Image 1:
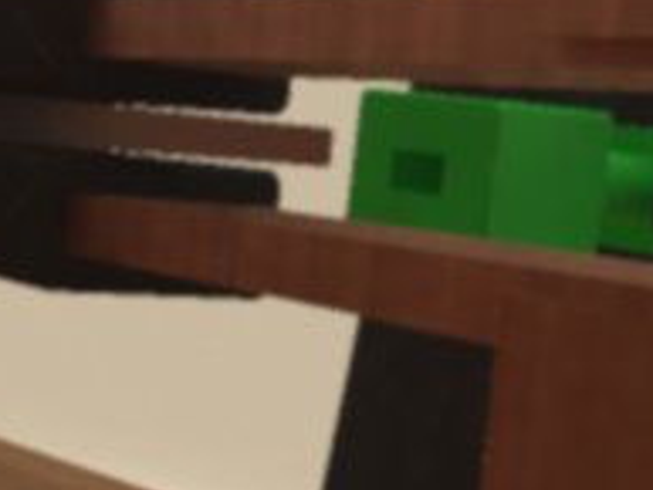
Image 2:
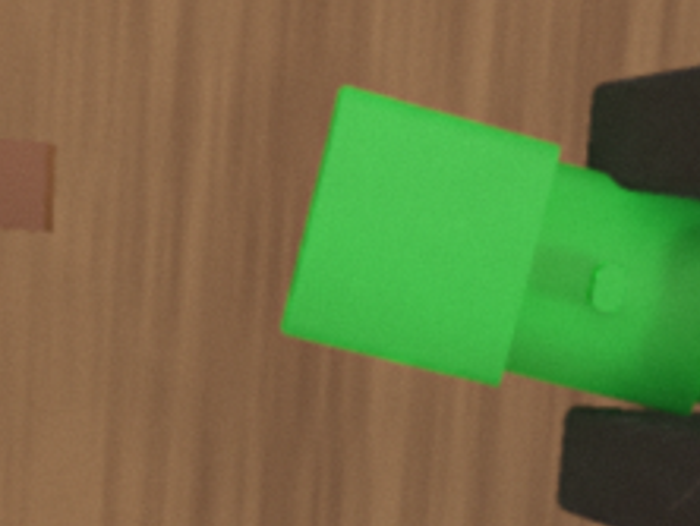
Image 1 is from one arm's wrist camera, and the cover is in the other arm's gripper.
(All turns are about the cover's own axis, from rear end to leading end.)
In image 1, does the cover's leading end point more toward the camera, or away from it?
toward
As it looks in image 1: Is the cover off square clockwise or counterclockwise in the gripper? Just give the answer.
clockwise
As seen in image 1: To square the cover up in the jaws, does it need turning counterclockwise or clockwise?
counterclockwise
